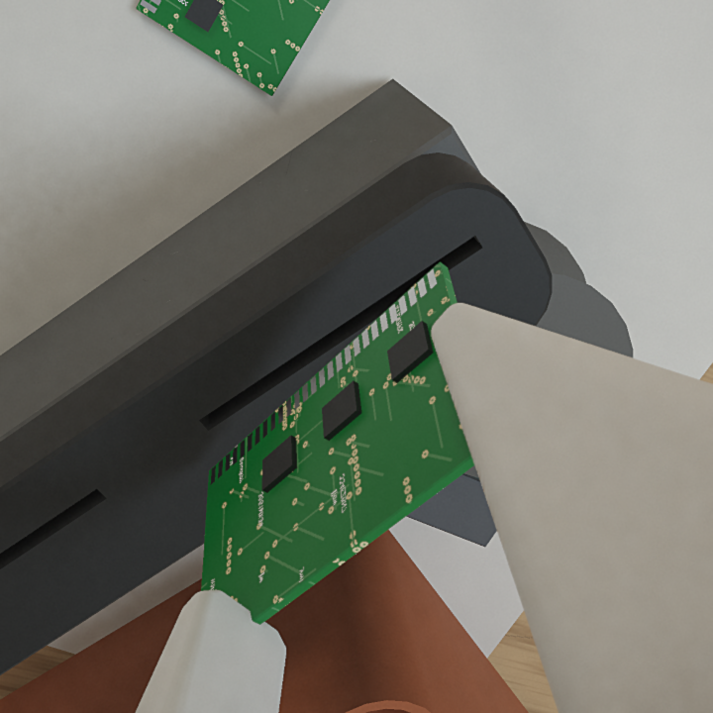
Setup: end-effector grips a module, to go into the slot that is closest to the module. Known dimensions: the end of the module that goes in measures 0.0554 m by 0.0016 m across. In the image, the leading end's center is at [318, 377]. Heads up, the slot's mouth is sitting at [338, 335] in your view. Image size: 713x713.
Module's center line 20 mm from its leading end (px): [324, 472]
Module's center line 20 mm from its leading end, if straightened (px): [333, 441]
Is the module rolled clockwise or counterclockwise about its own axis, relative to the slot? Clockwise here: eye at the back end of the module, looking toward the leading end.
Counterclockwise
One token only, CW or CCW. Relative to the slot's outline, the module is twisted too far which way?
CCW
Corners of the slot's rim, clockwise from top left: [198, 420], [475, 235], [483, 247], [208, 430]
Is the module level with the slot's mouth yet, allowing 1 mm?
No
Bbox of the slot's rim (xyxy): [198, 235, 483, 430]
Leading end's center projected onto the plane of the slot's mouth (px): [311, 346]
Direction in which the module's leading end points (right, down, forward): [-0.08, -0.64, 0.76]
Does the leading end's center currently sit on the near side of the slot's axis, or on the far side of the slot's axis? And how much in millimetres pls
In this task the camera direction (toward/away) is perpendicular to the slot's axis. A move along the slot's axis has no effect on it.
Far side, 0.7 mm
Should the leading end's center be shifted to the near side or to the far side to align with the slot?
Near side
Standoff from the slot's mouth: 11.5 mm
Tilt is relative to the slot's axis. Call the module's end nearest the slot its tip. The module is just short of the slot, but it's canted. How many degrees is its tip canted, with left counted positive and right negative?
-6.6°
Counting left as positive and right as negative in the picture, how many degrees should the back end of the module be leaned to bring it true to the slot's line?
-6.6°
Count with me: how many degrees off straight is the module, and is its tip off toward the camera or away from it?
14.3 degrees, toward the camera.
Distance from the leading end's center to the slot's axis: 5.0 mm
